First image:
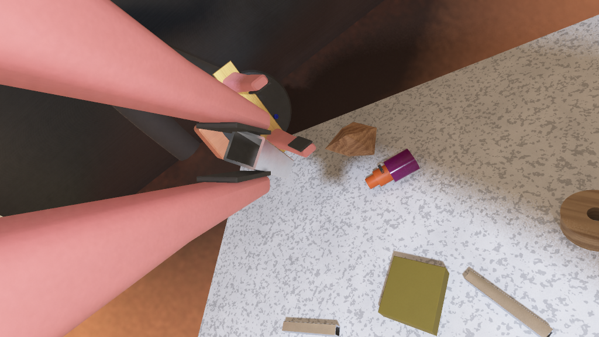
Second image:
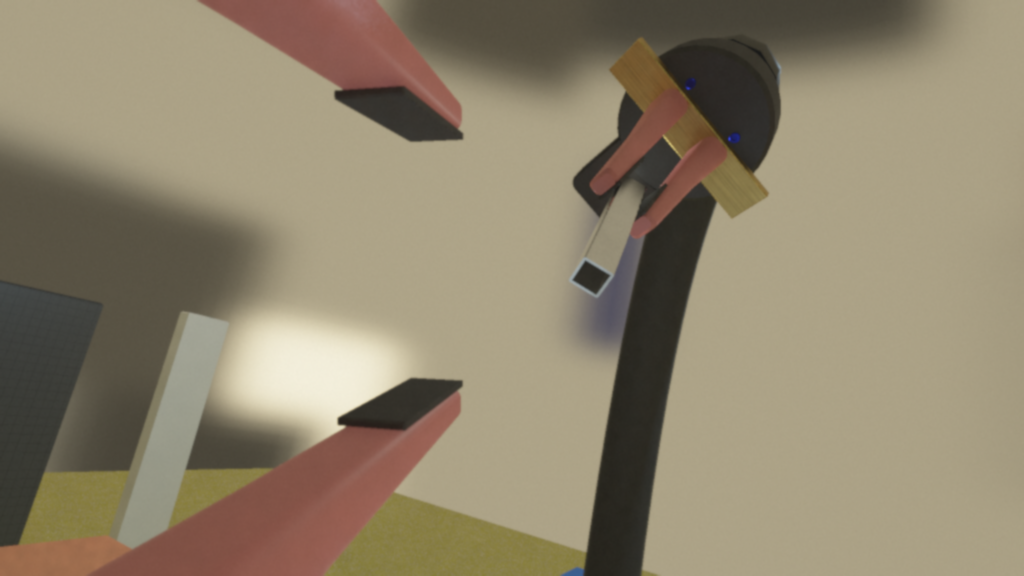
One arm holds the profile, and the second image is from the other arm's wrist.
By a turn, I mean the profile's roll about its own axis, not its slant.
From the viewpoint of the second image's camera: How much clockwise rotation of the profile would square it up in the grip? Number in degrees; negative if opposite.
17
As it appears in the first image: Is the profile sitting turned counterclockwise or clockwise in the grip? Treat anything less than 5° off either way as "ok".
Clockwise
